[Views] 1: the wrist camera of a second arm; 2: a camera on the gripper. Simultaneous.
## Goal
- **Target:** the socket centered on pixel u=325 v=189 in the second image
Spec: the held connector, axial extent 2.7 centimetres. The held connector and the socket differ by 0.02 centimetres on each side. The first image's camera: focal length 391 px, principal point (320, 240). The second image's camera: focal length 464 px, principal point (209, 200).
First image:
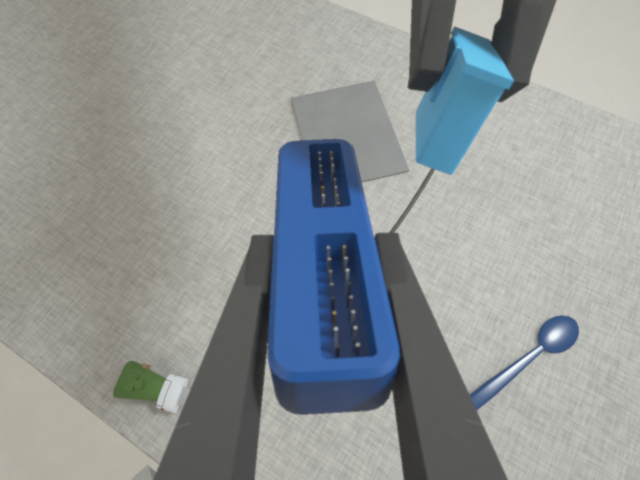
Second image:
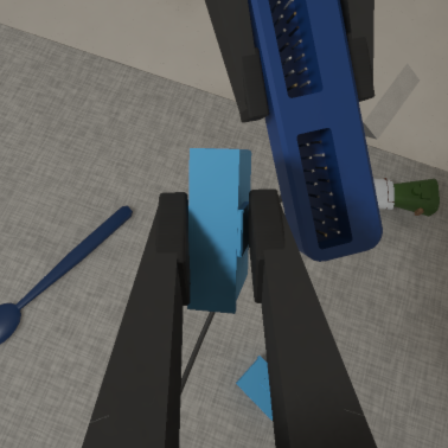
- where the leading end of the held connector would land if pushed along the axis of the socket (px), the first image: (426, 168)

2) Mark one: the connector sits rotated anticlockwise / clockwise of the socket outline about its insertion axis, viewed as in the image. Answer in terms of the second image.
clockwise

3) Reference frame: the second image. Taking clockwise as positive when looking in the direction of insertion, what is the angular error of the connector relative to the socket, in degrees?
14°
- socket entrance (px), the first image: (328, 171)
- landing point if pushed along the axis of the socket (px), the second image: (226, 209)
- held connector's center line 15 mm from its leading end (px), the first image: (456, 93)
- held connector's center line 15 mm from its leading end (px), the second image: (221, 222)
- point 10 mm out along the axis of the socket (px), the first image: (327, 143)
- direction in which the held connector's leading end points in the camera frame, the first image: [-0.27, 0.70, 0.66]
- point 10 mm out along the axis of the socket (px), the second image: (336, 191)

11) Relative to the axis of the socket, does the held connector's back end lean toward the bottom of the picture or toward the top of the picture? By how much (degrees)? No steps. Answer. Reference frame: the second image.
3 degrees down

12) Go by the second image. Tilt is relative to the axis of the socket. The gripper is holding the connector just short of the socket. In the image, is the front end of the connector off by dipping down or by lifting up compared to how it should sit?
up
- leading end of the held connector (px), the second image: (230, 213)

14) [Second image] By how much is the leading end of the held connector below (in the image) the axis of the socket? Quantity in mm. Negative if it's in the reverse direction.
6.2

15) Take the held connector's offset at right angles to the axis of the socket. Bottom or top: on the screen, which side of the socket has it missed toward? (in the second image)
bottom
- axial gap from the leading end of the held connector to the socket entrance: 10.2 mm
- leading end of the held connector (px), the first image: (431, 140)

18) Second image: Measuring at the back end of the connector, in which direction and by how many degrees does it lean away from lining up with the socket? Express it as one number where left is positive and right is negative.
+17°
